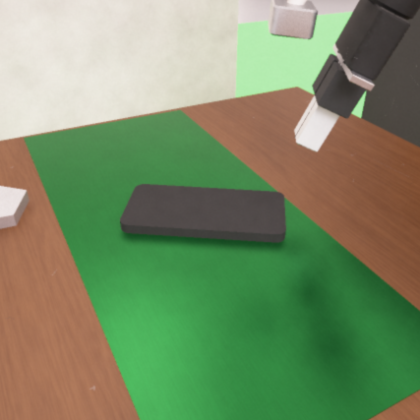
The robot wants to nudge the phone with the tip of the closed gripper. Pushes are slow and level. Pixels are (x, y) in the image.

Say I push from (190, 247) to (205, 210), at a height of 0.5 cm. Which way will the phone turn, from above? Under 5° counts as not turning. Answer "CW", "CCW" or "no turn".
no turn
